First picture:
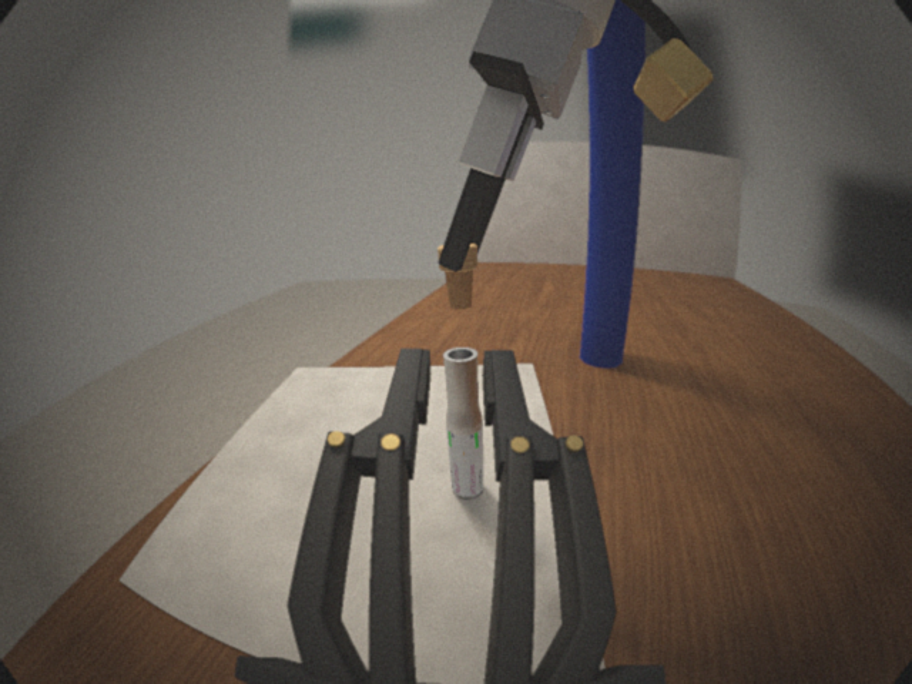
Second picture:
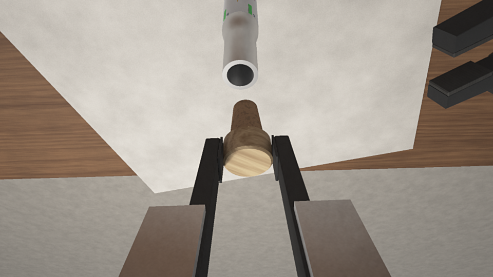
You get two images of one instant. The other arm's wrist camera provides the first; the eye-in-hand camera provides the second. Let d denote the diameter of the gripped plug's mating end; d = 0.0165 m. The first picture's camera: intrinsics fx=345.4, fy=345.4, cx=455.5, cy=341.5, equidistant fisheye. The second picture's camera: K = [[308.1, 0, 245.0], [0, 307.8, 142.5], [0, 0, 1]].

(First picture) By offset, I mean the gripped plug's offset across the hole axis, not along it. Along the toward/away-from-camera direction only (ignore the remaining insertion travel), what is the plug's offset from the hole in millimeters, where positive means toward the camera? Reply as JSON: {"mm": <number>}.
{"mm": 3.7}
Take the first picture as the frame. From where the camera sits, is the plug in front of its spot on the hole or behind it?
in front
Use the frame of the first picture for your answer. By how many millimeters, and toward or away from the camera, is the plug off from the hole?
3.7 mm toward the camera.
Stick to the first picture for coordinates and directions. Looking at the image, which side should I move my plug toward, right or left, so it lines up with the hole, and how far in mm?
Left, 2.1 mm
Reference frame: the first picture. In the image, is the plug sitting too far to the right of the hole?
Yes
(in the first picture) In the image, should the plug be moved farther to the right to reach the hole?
No
